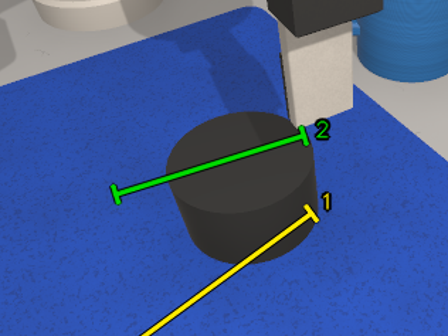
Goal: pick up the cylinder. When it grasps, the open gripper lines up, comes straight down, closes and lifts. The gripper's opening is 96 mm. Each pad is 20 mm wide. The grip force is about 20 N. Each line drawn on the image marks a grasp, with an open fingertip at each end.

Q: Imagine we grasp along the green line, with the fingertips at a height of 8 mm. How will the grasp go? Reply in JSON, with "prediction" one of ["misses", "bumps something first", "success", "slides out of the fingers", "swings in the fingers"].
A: {"prediction": "slides out of the fingers"}
